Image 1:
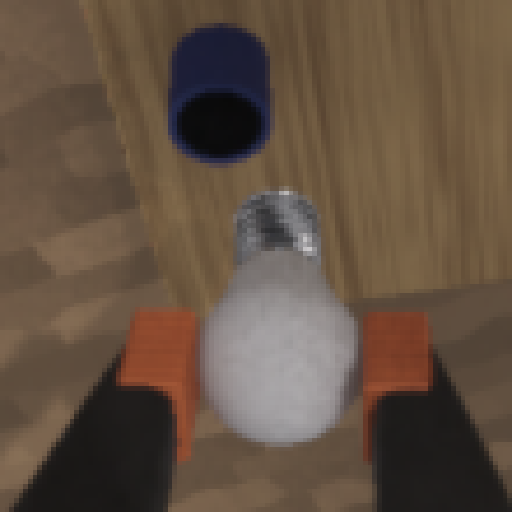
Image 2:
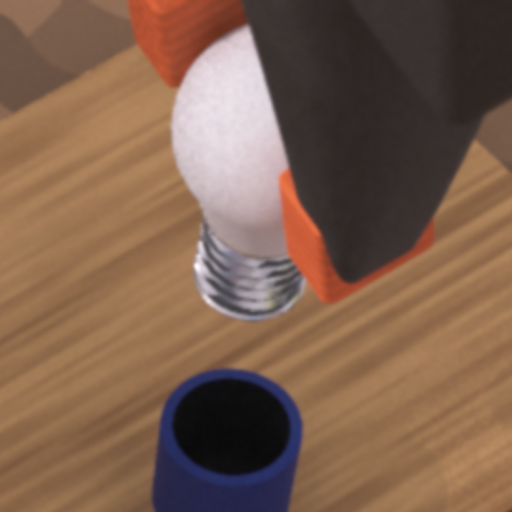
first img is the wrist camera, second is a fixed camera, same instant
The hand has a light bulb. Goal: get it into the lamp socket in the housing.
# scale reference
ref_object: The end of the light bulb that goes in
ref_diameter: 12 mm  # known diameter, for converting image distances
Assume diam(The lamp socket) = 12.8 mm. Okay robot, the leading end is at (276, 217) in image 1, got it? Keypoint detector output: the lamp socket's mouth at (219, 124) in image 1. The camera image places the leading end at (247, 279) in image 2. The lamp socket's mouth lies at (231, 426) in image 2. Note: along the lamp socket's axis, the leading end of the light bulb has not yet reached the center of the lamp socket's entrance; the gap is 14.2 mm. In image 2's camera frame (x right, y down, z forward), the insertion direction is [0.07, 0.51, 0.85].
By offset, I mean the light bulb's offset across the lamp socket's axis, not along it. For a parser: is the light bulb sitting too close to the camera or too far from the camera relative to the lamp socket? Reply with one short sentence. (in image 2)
It is too far from the camera.

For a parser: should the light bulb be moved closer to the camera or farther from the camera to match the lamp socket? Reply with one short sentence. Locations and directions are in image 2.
It should be moved closer to the camera.
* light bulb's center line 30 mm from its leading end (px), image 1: (281, 389)
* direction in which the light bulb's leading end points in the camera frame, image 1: [-0.06, -0.70, 0.72]
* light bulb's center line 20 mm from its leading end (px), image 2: (273, 161)
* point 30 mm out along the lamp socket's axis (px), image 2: (257, 262)
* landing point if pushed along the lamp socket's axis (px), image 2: (236, 355)
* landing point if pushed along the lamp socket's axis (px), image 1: (274, 150)
